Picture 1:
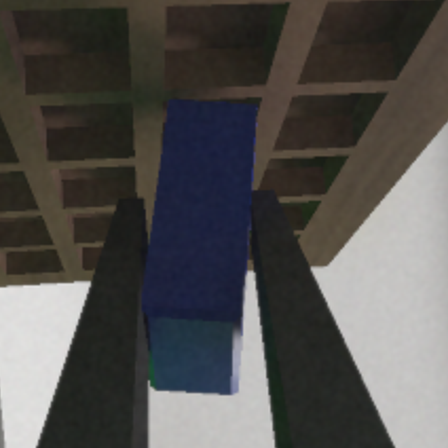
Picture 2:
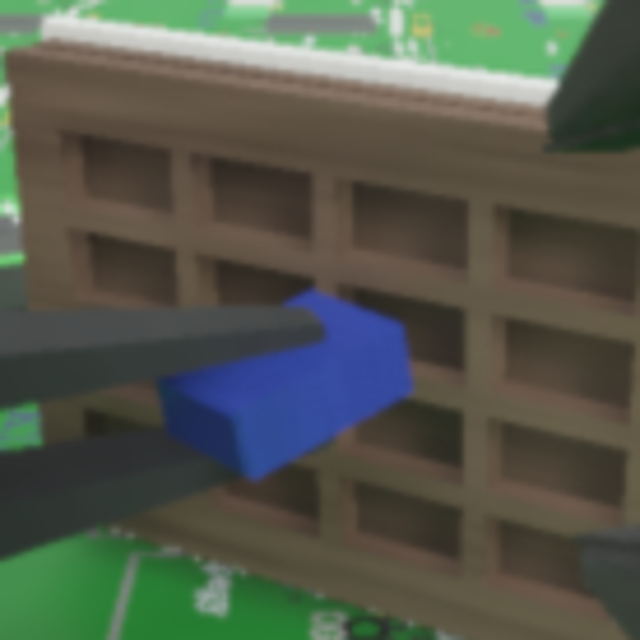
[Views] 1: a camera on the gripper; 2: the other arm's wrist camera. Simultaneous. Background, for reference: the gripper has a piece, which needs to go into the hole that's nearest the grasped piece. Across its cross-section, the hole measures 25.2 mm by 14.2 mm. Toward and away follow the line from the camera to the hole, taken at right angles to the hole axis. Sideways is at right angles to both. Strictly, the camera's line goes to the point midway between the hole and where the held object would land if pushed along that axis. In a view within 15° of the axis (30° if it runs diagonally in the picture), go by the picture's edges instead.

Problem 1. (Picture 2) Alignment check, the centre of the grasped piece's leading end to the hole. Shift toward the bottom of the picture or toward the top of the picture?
Down

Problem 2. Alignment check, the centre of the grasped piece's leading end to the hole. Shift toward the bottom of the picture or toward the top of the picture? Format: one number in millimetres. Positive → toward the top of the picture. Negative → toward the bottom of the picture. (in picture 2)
-3

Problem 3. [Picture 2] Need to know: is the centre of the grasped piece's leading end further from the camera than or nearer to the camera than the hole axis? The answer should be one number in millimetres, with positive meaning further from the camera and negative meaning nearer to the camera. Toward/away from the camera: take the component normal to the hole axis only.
3

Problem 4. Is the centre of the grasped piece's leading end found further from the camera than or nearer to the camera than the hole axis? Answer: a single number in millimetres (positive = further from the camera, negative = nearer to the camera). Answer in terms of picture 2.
3

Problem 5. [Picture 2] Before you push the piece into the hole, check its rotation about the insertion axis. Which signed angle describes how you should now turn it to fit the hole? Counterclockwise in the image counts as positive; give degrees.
-3°

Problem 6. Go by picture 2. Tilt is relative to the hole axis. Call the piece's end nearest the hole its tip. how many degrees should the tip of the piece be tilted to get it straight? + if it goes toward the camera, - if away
-21°

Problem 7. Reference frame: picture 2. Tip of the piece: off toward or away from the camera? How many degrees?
Toward, 21°

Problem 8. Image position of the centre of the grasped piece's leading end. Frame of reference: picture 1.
(213, 148)

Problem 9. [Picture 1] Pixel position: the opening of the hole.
(208, 128)

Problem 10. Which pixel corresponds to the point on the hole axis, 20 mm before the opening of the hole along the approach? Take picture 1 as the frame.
(218, 255)

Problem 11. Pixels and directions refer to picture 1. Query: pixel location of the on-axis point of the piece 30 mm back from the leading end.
(195, 326)

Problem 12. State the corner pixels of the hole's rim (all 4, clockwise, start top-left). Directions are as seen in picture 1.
(163, 101), (262, 97), (246, 152), (161, 156)

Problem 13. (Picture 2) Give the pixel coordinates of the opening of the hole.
(400, 334)

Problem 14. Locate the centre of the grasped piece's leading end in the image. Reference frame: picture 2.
(365, 337)

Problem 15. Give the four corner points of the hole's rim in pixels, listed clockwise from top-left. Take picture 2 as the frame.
(336, 281), (467, 308), (465, 387), (337, 358)

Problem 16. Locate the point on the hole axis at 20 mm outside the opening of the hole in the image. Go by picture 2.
(338, 375)

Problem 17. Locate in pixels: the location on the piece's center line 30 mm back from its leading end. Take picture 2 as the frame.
(222, 412)

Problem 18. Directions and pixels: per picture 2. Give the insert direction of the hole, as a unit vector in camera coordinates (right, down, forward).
[0.49, -0.36, 0.80]

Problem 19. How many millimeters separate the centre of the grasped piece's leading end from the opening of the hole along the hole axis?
5 mm

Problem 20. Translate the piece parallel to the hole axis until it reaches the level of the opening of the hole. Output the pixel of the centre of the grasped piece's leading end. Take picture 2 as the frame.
(379, 328)

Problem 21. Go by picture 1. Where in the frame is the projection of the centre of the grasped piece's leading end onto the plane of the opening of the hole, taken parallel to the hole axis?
(211, 119)
